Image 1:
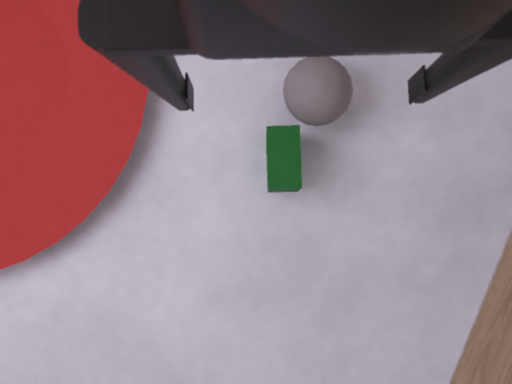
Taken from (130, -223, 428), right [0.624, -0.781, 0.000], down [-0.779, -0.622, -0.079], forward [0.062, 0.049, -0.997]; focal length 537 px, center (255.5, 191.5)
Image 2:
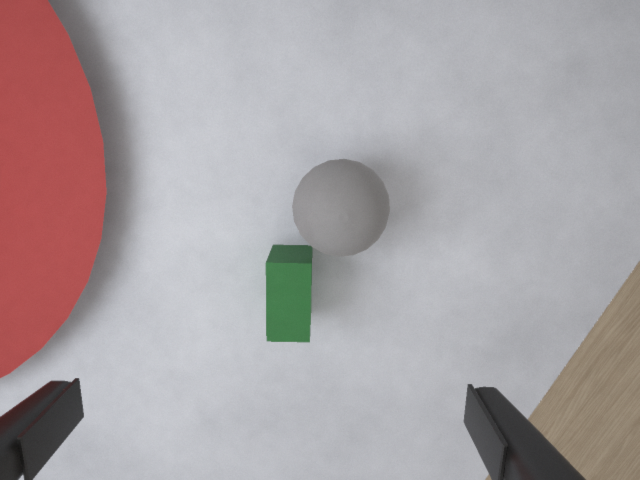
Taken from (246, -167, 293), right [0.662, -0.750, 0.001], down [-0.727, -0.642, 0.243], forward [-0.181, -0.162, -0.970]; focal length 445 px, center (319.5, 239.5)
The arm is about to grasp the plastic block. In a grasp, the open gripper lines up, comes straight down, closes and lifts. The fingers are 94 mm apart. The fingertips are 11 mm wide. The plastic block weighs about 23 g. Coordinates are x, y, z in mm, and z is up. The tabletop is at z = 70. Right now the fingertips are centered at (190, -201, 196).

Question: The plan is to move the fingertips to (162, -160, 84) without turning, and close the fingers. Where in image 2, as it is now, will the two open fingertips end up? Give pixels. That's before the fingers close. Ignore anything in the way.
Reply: (98, 252) and (292, 255)

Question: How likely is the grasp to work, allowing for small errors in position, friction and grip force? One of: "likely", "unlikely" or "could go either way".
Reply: unlikely

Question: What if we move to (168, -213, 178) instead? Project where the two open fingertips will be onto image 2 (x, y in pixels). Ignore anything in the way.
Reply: (104, 433) and (420, 438)

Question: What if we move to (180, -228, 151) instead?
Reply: (194, 386) and (456, 390)
